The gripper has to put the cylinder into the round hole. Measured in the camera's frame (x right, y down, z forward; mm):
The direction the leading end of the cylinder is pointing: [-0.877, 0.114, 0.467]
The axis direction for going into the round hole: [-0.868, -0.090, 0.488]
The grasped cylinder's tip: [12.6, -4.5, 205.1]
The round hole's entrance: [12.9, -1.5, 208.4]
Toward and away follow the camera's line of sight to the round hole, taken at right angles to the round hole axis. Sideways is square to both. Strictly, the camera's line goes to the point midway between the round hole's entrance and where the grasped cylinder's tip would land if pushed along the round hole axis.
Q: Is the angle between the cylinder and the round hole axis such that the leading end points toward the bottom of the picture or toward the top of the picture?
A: Down
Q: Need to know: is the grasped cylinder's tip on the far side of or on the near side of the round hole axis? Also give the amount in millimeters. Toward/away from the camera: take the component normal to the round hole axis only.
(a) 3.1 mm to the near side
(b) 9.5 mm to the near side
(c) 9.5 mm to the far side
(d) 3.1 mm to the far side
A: a
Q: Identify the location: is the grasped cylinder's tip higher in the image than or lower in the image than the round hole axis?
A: Higher
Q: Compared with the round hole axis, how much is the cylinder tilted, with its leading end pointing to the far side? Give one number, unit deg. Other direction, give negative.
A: -1
